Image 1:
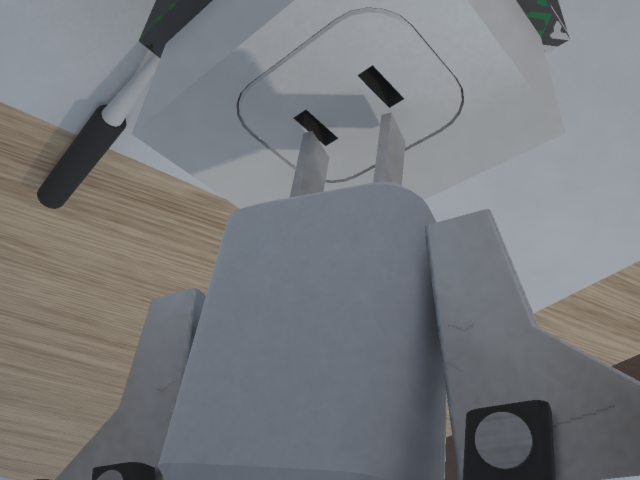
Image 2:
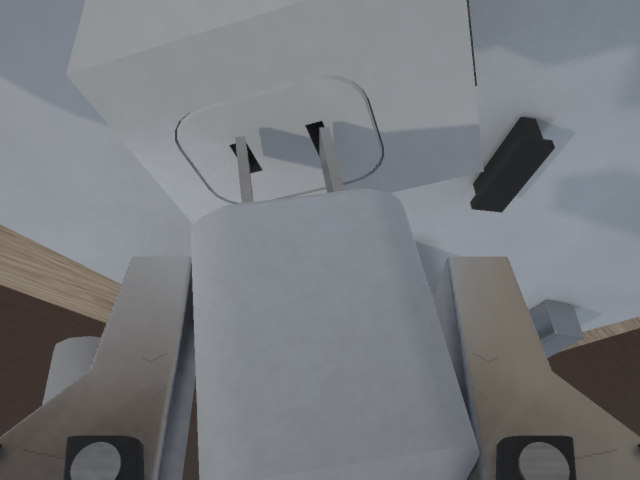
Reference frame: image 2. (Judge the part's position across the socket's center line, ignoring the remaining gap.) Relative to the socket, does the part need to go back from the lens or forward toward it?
Back from the lens, 3 mm.
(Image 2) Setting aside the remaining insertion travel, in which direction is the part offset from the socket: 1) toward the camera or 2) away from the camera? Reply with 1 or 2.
1
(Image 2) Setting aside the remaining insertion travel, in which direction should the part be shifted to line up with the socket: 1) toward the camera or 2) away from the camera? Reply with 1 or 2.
2
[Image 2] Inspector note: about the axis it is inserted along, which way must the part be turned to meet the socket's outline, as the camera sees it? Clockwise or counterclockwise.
counterclockwise
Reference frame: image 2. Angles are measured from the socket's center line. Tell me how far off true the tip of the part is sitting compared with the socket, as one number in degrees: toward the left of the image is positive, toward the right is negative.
5°
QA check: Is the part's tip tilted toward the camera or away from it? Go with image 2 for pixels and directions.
The tip is tilted 2° away from the camera.
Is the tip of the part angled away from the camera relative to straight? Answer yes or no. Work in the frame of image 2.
yes
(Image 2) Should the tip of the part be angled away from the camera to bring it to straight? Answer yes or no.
no
